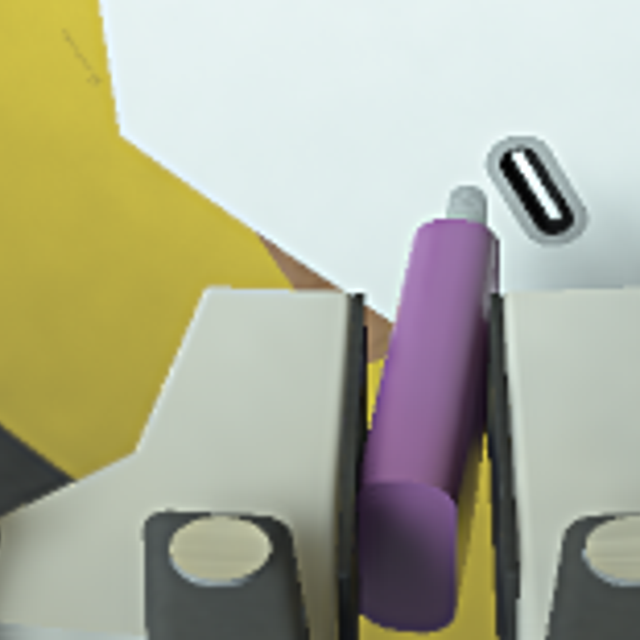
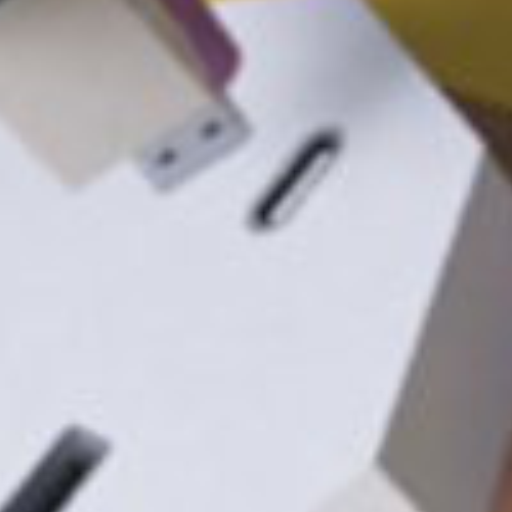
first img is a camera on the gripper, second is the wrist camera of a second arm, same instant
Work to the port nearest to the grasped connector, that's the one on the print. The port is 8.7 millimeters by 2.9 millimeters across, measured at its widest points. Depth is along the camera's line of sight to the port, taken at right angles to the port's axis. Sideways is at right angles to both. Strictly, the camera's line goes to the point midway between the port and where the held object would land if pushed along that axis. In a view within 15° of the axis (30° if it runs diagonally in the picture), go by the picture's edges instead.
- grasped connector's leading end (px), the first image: (468, 230)
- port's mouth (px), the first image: (537, 191)
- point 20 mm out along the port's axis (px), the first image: (554, 353)
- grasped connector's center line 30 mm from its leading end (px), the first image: (409, 543)
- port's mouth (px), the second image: (295, 180)
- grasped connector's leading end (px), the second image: (204, 160)
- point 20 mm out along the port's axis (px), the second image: (151, 6)
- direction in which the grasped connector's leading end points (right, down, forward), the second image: [0.30, 0.59, 0.75]
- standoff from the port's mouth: 10.2 mm
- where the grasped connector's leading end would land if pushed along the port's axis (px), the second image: (277, 245)
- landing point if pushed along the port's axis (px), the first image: (465, 154)

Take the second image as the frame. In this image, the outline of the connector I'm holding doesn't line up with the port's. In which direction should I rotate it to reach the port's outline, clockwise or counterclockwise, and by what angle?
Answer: Counterclockwise, 27°.

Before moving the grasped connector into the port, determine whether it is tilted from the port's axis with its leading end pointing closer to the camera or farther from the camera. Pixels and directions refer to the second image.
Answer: farther

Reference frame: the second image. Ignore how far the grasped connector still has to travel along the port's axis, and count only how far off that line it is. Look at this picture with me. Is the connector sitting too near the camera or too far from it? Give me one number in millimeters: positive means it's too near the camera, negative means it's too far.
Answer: +4.7 mm

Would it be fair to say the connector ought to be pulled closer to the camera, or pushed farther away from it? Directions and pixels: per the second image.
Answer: pushed

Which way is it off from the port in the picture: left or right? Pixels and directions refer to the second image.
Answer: Left

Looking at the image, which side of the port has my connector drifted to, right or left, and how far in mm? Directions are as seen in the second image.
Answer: Left, 4.1 mm
